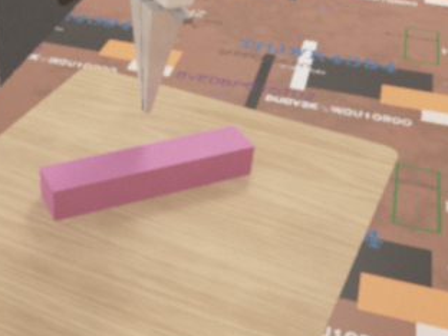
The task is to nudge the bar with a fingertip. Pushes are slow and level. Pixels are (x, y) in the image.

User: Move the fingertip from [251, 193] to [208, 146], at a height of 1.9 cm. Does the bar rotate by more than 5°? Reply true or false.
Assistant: true
